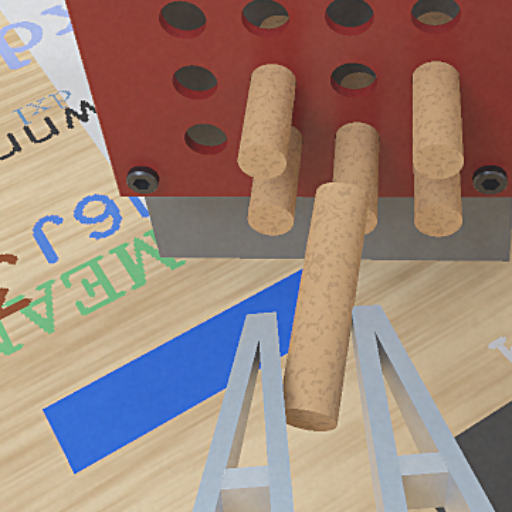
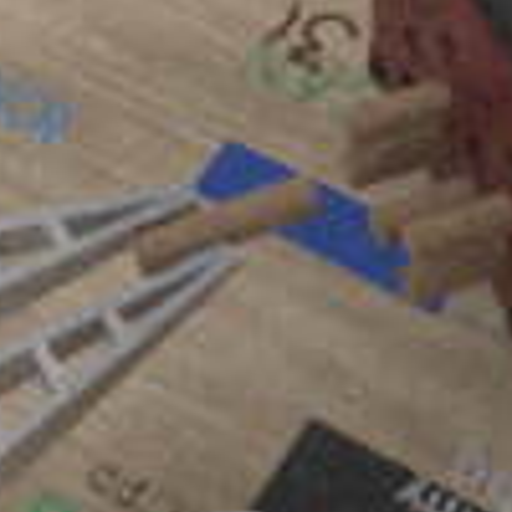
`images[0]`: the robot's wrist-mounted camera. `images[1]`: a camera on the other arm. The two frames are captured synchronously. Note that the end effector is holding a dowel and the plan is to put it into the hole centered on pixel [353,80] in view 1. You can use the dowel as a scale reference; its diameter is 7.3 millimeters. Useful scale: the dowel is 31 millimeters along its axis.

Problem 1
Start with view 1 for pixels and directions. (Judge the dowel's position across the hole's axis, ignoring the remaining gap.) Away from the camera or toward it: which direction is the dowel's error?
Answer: Toward the camera.
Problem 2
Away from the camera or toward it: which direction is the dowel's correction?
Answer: Away from the camera.
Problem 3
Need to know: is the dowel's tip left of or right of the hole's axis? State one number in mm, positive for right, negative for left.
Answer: -0.6
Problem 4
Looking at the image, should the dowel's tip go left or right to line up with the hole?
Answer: Right
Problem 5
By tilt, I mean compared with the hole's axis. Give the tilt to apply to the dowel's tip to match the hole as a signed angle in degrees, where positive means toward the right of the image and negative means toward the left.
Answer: -5°
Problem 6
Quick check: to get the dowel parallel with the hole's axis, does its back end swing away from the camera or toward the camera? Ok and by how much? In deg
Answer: Toward, 13°
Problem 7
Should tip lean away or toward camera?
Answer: away
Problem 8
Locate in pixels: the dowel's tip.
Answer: (342,196)
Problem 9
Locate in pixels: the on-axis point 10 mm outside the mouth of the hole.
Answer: (351,123)
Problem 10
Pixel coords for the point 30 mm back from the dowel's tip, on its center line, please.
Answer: (308,412)
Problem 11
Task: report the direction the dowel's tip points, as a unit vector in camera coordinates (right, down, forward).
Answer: [0.18, -0.80, 0.57]
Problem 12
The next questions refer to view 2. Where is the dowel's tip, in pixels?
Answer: (316,191)
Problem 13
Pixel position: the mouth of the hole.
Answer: (475,153)
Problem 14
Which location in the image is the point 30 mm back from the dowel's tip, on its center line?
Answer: (143,255)
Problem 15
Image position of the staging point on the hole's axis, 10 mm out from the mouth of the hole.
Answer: (422,172)
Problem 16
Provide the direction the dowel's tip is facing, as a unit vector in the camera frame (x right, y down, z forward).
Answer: [0.94, -0.34, 0.04]
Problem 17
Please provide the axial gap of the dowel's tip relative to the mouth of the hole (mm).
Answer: 29.5 mm
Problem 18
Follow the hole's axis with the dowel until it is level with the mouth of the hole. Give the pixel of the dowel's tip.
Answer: (477,136)
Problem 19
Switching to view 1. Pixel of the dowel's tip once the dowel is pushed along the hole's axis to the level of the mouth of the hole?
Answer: (351,57)
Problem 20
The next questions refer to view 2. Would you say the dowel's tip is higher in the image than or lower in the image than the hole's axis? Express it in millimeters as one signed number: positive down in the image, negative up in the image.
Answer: -2.7
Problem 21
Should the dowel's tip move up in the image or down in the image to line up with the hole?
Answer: Down
